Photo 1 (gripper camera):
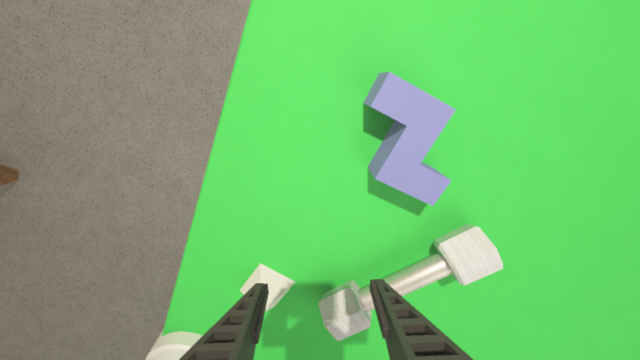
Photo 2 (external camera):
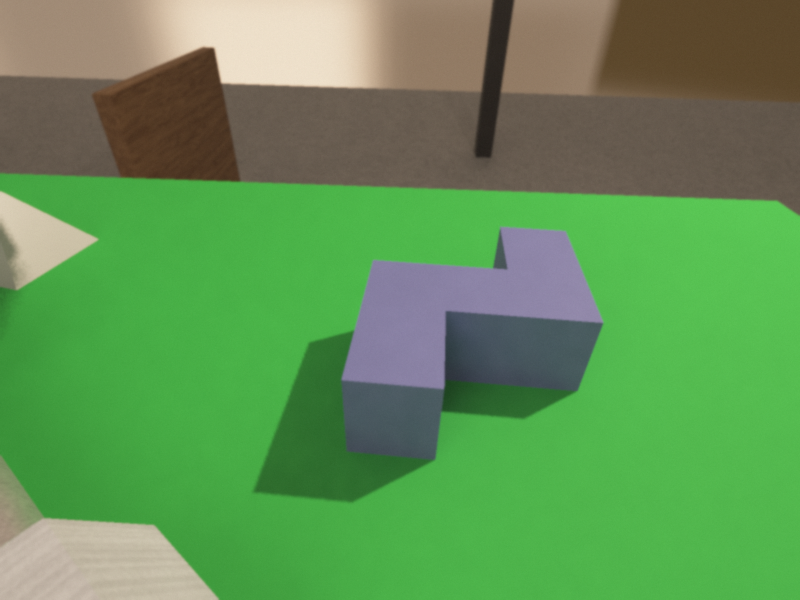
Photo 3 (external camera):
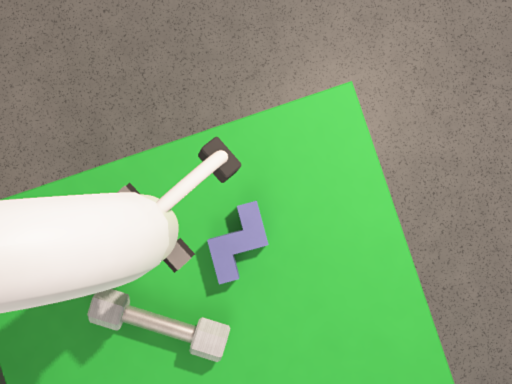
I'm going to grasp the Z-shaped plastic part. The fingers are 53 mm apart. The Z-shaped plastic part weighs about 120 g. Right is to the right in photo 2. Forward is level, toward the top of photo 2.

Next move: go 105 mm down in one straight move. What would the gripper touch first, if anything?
Nothing
